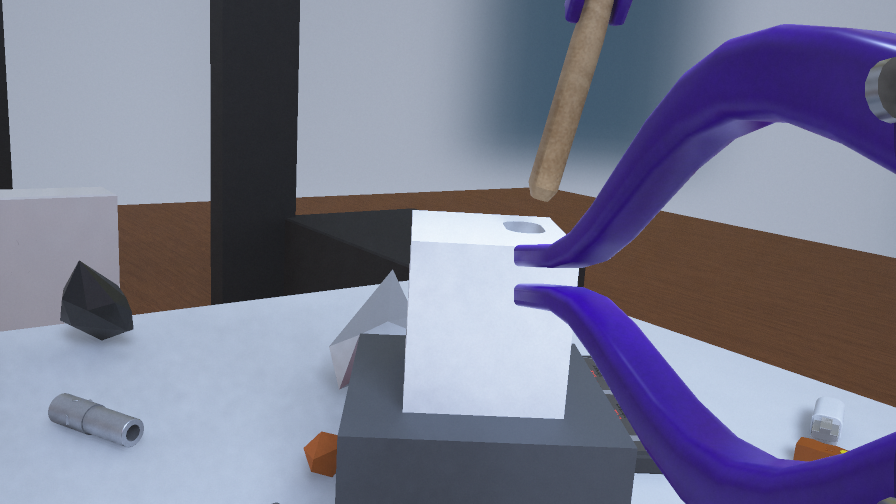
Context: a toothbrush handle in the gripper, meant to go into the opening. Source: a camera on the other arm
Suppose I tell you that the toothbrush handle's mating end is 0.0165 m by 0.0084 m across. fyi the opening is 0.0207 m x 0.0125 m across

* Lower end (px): (539, 198)
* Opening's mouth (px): (523, 227)
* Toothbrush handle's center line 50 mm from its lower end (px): (586, 40)
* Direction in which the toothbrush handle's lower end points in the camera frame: [-0.27, 0.94, 0.19]
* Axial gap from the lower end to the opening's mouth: 9.4 mm
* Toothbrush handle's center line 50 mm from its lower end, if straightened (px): (553, 34)
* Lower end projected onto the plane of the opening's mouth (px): (536, 227)

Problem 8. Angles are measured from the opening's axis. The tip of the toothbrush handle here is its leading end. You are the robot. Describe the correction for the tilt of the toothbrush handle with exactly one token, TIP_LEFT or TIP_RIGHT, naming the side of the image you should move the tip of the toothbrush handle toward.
TIP_RIGHT

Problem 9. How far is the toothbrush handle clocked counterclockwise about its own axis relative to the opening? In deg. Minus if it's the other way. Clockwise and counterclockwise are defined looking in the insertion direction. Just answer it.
-1

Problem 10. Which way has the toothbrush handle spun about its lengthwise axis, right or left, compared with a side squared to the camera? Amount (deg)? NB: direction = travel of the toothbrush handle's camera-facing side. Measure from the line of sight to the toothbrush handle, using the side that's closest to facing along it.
Right, 10 degrees

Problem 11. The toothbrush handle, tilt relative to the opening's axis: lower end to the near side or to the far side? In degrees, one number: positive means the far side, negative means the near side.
-2

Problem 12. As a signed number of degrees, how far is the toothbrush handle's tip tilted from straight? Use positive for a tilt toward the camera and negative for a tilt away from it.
+2°

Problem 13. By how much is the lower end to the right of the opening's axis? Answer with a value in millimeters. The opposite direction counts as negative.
4.0

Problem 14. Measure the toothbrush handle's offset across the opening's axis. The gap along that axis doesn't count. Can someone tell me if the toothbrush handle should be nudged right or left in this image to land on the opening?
It should be nudged left.
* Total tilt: 12 degrees
